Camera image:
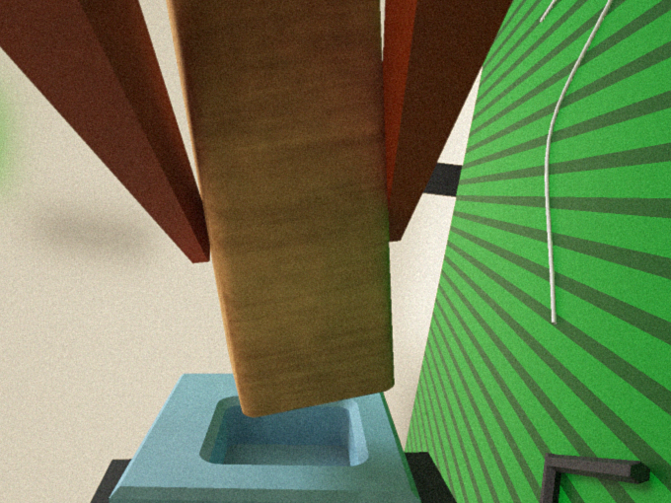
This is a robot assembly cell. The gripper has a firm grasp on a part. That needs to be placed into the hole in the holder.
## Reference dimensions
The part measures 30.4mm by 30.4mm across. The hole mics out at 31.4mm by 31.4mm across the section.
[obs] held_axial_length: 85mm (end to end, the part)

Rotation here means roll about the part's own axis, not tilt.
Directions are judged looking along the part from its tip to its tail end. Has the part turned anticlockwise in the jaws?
no
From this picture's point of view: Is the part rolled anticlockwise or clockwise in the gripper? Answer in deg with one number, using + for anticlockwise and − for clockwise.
13
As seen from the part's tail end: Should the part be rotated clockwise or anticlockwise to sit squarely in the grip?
clockwise
